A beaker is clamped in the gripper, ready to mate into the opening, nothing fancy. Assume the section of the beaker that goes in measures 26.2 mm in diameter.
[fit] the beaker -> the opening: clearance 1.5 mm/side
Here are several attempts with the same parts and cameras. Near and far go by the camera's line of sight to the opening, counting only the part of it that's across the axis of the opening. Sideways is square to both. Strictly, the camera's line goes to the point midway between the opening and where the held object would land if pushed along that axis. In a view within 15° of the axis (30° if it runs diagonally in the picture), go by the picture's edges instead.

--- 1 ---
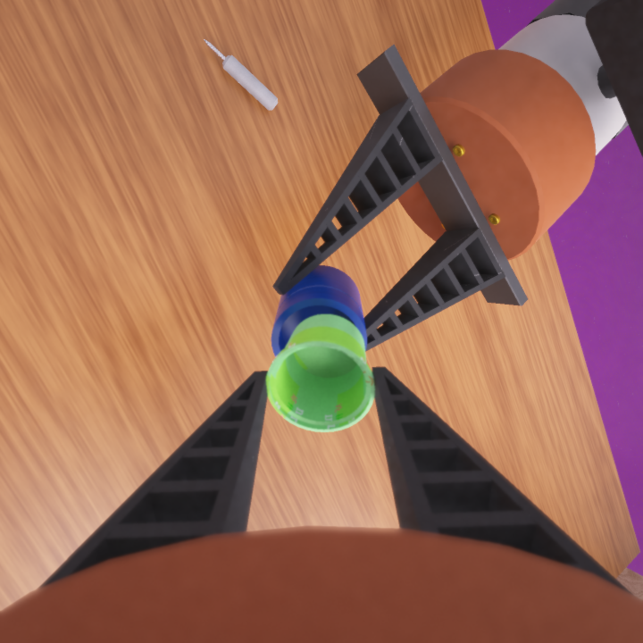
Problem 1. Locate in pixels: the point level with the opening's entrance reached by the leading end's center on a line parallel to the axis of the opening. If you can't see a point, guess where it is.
[327, 342]
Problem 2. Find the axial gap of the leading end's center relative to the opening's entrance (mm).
3.8 mm

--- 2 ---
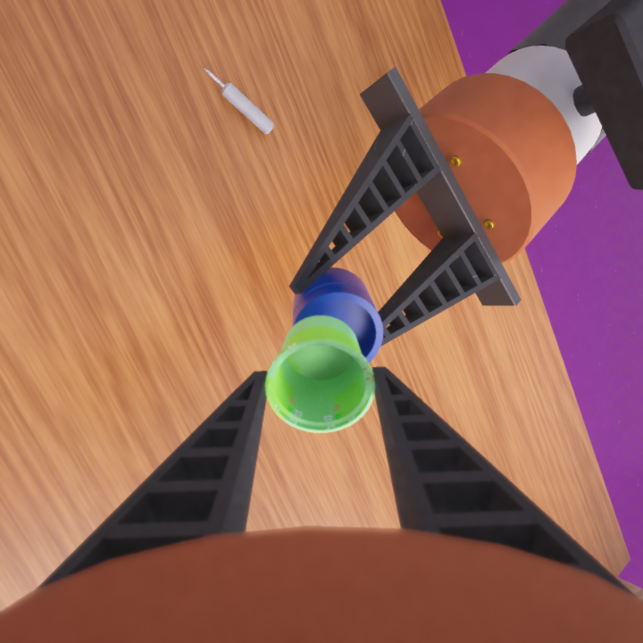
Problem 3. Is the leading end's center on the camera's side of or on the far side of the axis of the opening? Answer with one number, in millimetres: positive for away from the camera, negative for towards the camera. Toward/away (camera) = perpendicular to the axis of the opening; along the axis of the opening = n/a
-1.0
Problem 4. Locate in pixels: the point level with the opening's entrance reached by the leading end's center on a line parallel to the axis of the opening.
[319, 336]
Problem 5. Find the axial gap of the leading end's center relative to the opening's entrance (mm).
11.3 mm

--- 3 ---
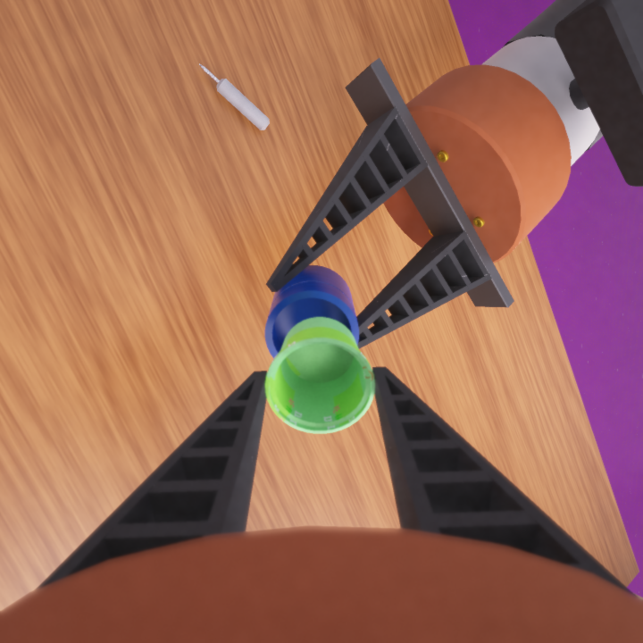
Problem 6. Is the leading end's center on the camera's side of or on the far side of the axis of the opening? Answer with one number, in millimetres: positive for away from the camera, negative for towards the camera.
+3.0
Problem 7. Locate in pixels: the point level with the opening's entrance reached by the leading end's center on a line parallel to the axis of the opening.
[319, 343]
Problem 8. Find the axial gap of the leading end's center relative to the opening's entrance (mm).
7.1 mm

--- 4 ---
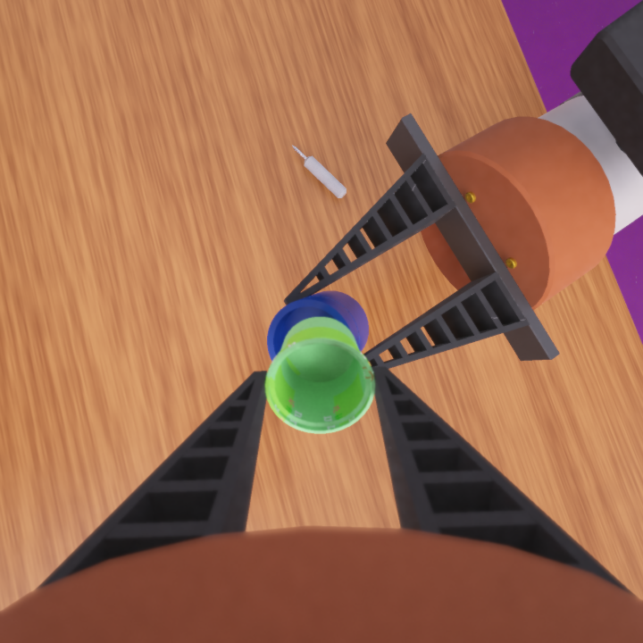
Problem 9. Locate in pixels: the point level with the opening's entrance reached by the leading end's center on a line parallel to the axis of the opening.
[327, 344]
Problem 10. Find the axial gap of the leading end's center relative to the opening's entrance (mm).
10.4 mm

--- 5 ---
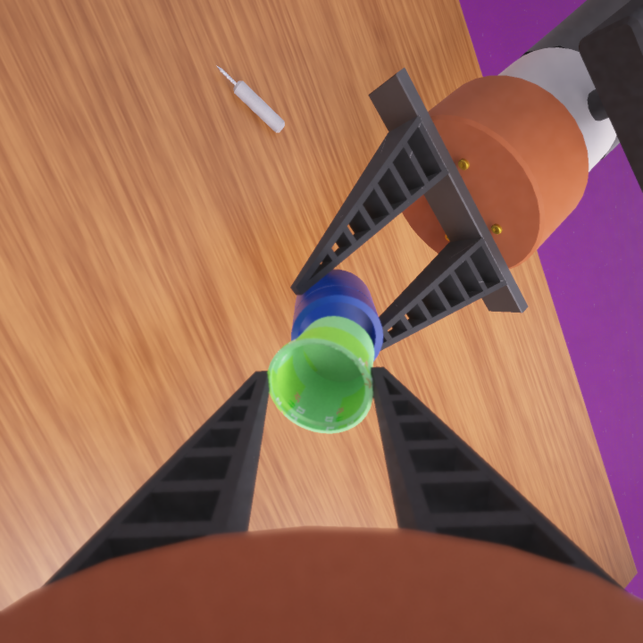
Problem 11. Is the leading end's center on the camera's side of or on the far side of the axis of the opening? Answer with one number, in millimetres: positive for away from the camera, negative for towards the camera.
-0.4
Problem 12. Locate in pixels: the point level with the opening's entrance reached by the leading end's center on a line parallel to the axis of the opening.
[335, 337]
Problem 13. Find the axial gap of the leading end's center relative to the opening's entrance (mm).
10.7 mm

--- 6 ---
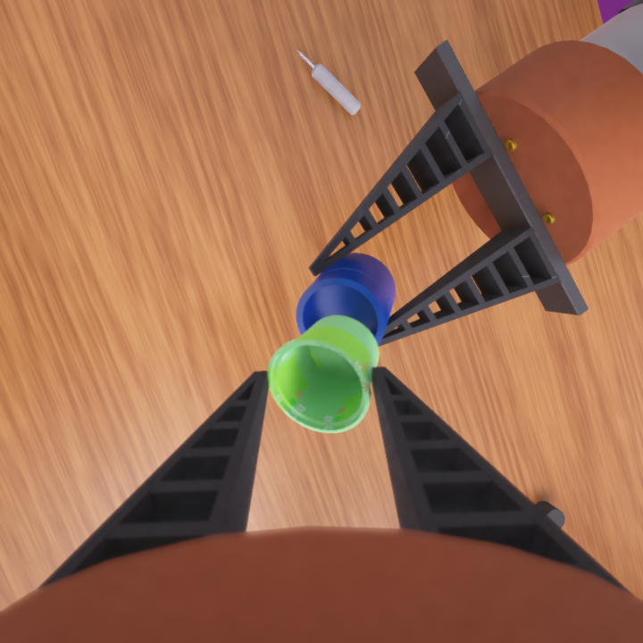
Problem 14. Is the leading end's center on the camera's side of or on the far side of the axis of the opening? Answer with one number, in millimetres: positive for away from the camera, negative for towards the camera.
+1.8
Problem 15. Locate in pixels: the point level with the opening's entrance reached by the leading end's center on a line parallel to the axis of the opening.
[350, 332]
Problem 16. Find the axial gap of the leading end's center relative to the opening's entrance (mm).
14.2 mm

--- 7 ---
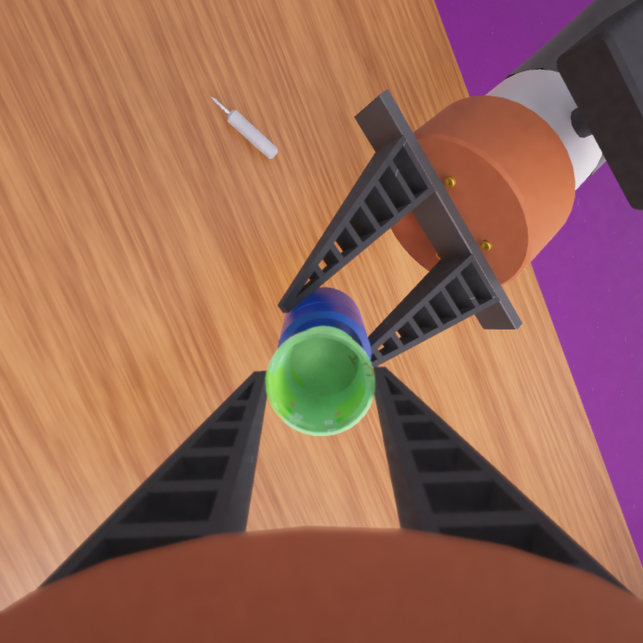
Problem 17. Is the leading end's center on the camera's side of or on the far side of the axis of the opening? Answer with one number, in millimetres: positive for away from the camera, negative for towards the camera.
+0.4
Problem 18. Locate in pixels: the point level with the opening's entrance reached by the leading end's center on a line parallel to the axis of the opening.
[324, 356]
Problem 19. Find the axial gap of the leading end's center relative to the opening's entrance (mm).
4.9 mm

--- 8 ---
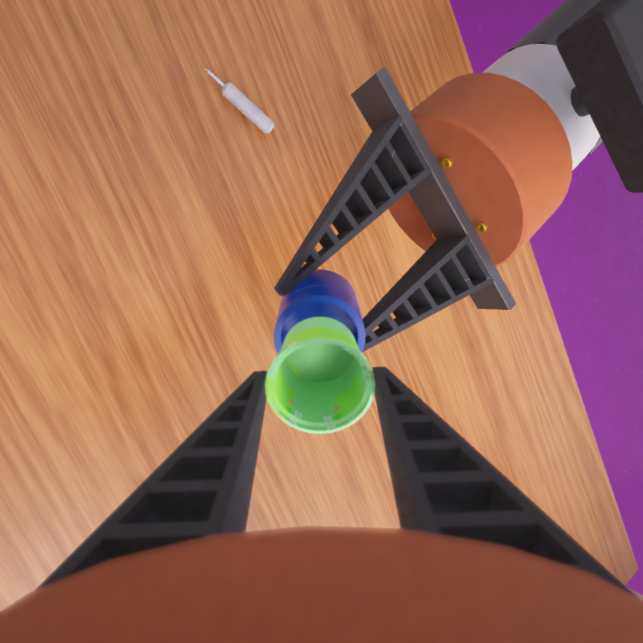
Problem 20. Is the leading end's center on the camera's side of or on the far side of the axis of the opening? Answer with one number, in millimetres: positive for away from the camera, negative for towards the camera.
0.0
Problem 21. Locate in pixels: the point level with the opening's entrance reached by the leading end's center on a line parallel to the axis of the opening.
[319, 338]
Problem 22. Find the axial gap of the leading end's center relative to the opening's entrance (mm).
10.4 mm
